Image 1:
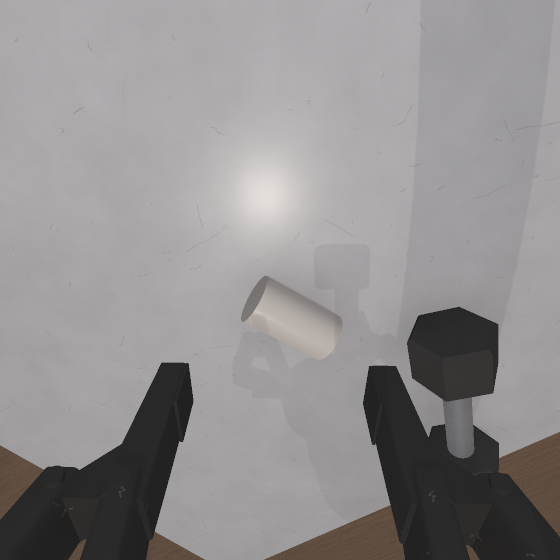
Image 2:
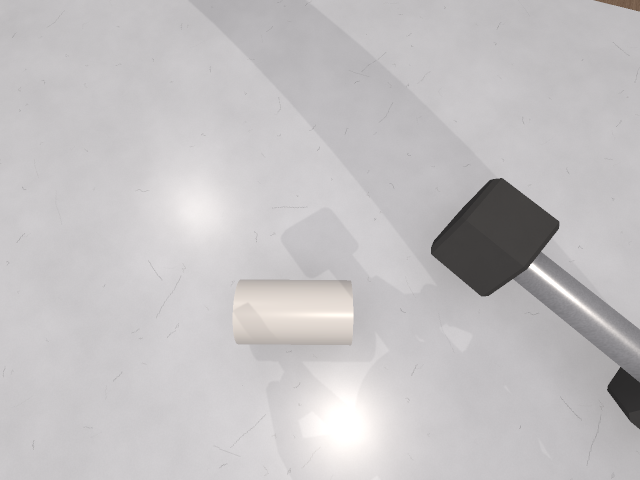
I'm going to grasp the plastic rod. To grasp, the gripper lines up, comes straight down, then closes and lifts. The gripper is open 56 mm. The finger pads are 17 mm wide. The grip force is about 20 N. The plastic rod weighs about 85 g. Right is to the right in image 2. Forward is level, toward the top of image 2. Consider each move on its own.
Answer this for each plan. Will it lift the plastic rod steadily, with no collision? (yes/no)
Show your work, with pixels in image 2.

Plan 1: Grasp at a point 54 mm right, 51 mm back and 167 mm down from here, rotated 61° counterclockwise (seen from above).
Open fingertips: (288, 229) and (289, 314)
Their height above the table: 24 mm
Way in: a finger hits the plastic rod at (301, 312).
Answer: no

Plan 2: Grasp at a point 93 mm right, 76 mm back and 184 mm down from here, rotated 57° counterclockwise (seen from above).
Open fingertips: (345, 355) and (347, 271)
Their height above the table: 8 mm
Way in: clear.
The fingers overlap it by 33 mm from their tips.
Width at the pads: 40 mm
Once gripped, the pads press on it head-on.
Weight: about 85 g
Center of mass: (295, 311), 34 mm horizontally from the middle of where it's gripped
The pads can hold that.
Answer: yes

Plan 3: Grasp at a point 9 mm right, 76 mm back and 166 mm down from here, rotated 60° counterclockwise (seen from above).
Open fingertips: (219, 266) and (214, 355)
Their height above the table: 25 mm
Way in: clear.
Between the pads: nothing. They close 5 mm to the side of it.
Answer: no
